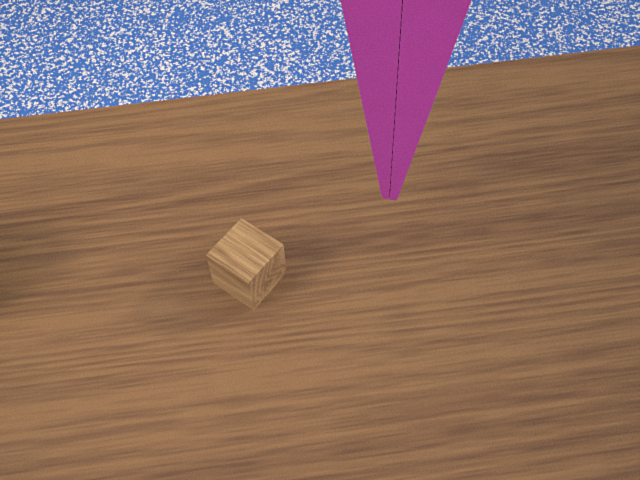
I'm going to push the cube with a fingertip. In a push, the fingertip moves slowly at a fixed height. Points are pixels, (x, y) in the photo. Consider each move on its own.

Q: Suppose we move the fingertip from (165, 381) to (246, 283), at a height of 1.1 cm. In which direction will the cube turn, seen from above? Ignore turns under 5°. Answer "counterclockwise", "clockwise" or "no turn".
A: counterclockwise

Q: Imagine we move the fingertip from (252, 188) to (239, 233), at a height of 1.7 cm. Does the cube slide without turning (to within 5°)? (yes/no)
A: no

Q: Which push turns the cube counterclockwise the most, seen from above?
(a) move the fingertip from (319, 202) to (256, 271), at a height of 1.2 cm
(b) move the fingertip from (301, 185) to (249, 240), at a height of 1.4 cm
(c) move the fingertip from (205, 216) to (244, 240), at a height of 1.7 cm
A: (b)
